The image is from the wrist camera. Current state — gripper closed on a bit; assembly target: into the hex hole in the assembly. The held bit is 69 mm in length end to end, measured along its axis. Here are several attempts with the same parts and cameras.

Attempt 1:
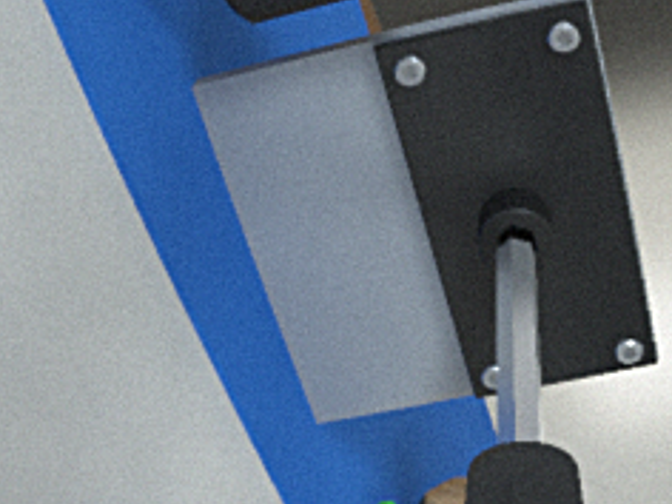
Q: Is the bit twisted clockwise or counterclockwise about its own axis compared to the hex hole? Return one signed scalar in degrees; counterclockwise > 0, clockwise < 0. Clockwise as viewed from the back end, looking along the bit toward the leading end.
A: 0
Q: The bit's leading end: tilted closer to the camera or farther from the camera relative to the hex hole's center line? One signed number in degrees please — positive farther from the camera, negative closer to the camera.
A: -6
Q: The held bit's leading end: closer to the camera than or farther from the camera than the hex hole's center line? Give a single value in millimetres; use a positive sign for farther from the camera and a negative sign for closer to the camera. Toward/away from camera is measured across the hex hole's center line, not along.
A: 0
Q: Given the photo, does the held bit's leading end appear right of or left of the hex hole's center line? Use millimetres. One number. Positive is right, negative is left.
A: 0
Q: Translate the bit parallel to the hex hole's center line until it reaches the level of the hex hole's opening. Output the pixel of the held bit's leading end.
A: (515, 244)

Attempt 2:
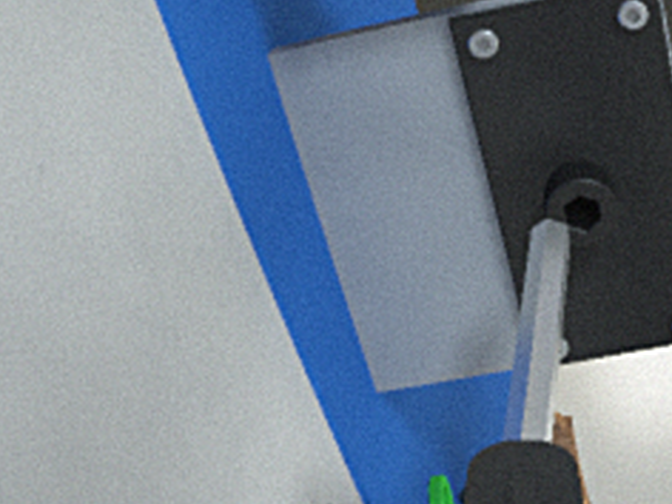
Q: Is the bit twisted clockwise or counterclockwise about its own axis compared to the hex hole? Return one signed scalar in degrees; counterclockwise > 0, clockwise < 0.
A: -2
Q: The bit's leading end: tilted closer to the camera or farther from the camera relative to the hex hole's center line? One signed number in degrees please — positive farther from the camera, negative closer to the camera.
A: -11
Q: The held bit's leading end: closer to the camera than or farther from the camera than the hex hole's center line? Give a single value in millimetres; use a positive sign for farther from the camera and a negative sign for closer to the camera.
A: -2
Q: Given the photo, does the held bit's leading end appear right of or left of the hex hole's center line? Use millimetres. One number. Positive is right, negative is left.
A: -6
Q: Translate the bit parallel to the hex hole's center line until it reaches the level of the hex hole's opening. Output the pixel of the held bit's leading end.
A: (550, 205)

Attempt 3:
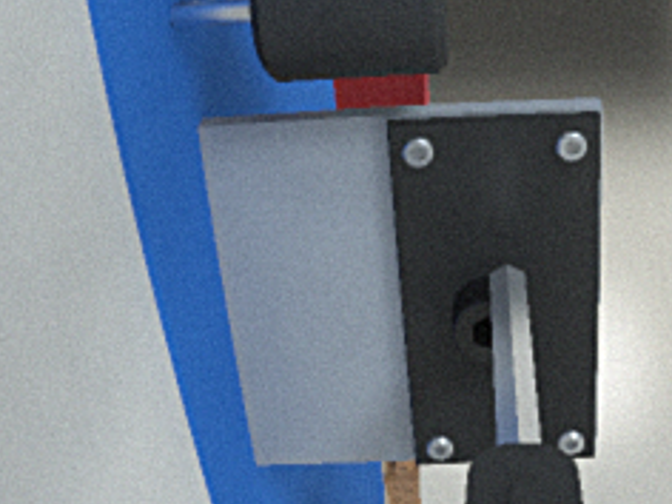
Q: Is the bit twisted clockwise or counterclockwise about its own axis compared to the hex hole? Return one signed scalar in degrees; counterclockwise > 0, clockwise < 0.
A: 0
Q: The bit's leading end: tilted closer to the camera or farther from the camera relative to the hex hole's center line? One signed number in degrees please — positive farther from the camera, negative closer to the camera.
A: -1
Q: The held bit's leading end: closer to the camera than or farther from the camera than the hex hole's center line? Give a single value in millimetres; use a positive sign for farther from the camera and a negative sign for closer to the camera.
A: -12
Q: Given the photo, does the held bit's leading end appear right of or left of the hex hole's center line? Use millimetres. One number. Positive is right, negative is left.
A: 4
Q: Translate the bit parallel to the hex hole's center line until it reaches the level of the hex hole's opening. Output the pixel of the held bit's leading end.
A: (507, 277)

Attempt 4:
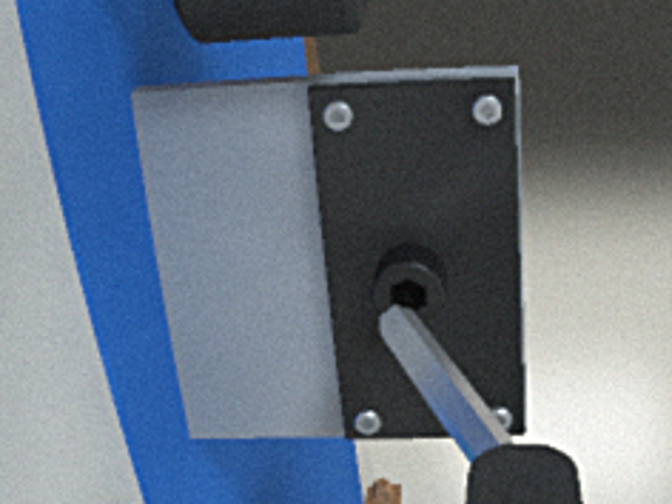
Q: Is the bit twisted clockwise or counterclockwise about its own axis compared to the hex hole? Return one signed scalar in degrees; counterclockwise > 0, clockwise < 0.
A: 0
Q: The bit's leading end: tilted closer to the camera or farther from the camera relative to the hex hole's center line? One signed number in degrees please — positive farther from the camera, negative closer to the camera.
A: 5
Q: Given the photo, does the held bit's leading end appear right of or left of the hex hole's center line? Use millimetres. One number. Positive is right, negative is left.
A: -1
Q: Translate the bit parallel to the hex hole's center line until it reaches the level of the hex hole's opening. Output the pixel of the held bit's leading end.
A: (400, 297)

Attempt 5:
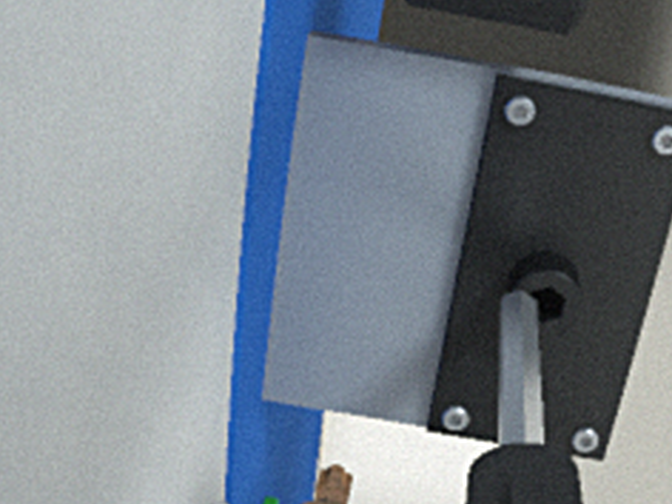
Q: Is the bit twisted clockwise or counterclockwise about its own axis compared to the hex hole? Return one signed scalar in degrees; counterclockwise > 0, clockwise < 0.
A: 2
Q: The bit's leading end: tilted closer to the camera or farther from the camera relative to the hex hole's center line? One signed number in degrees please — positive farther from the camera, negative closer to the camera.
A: -1
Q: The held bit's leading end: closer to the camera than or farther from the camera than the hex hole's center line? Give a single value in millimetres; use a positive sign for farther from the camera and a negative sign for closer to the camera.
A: -2
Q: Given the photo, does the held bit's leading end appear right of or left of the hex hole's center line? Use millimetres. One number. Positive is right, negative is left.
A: -5
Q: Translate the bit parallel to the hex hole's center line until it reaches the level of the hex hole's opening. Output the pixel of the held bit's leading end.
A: (517, 297)

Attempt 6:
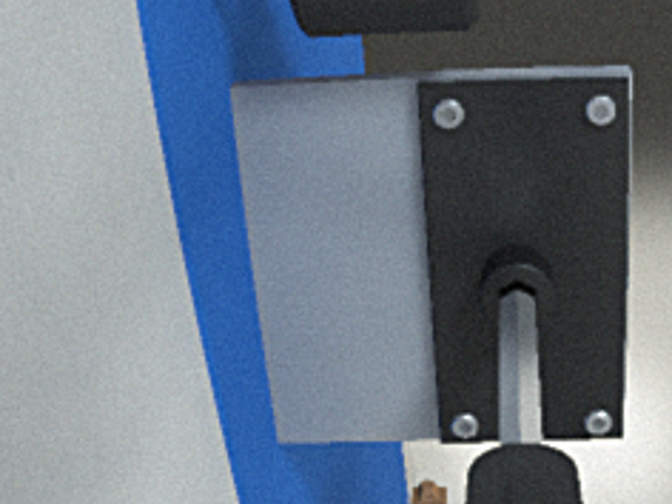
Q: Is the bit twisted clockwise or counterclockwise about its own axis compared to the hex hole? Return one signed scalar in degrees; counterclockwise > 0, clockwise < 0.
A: 0
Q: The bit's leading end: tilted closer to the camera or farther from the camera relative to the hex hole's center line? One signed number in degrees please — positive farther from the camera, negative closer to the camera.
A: 0
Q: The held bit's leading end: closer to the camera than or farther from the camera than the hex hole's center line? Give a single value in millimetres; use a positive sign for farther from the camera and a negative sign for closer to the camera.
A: 0
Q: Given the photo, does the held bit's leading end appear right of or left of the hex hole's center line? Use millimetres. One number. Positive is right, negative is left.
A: 0
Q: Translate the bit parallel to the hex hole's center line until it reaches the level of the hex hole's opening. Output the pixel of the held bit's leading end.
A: (517, 299)

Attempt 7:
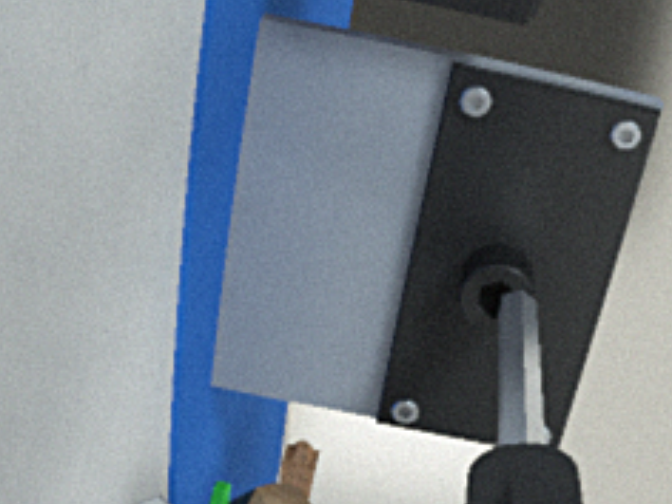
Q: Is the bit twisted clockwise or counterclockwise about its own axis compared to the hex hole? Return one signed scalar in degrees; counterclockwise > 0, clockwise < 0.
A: 0
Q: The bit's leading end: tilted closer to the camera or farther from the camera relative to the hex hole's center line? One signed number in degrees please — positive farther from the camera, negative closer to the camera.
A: 1
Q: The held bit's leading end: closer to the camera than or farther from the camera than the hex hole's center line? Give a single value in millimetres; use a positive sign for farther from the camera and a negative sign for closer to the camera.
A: 1
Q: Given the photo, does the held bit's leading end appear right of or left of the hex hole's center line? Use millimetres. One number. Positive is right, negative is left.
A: 4
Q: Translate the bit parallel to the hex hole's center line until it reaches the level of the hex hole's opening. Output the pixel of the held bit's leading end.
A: (517, 305)

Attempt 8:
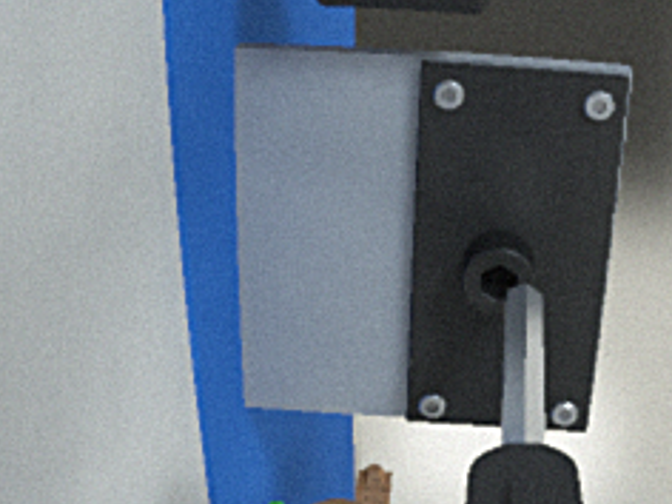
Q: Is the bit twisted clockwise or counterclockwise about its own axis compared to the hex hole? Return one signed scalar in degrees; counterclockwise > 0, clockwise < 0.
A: -3
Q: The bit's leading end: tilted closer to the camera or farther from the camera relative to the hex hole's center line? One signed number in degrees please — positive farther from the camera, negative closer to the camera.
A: -1
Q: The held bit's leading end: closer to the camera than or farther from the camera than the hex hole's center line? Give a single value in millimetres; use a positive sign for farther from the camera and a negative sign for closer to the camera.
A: 0
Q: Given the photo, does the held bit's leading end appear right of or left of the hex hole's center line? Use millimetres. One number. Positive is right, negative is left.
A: 5
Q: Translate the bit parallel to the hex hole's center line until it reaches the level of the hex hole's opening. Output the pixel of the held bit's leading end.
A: (523, 285)
